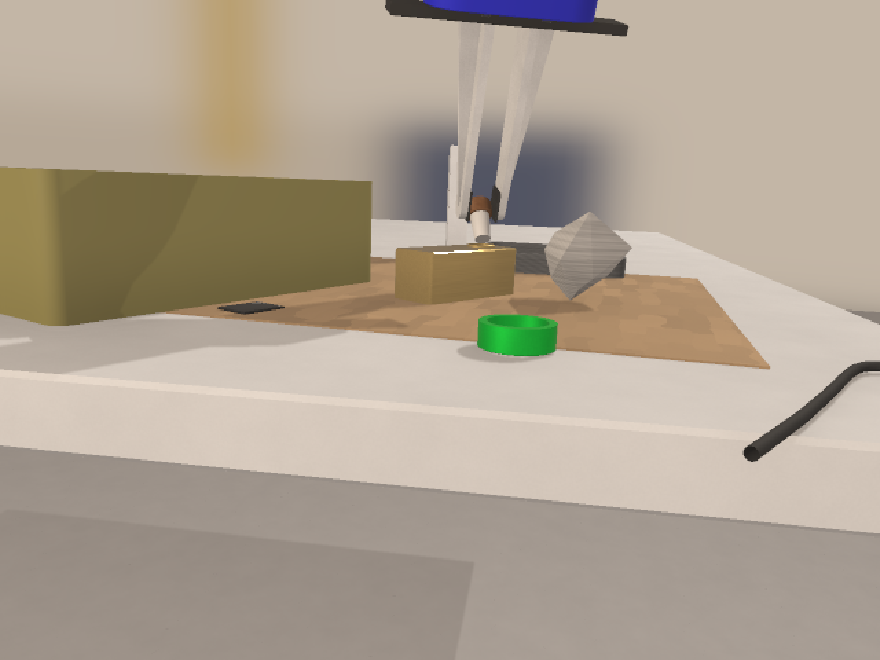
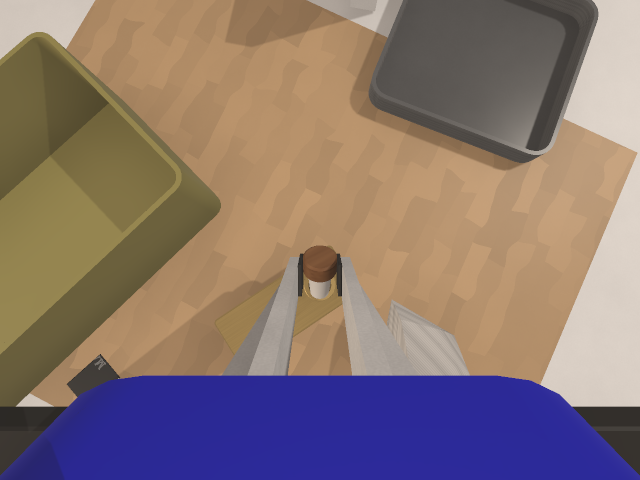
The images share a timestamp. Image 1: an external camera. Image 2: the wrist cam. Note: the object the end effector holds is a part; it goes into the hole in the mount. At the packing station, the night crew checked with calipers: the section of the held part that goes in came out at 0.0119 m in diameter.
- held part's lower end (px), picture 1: [482, 239]
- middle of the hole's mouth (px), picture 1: [481, 244]
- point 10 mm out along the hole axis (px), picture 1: [482, 228]
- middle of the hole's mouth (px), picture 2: [319, 285]
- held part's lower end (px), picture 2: [319, 291]
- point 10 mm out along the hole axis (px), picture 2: [319, 285]
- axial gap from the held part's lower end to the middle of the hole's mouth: 3.4 mm
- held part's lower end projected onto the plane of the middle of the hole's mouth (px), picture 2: [319, 290]
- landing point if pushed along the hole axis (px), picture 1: [482, 244]
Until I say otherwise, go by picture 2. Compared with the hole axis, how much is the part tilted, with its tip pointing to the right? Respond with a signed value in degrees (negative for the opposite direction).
0
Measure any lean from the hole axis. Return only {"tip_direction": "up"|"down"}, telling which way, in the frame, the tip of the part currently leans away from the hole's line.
{"tip_direction": "down"}
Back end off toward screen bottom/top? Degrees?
Toward screen top, 38°
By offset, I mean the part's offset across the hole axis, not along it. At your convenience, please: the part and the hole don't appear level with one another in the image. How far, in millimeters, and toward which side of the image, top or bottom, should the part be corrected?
Toward the top, 3.1 mm
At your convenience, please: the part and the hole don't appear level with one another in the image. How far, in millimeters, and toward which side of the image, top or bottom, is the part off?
Toward the bottom, 3.1 mm
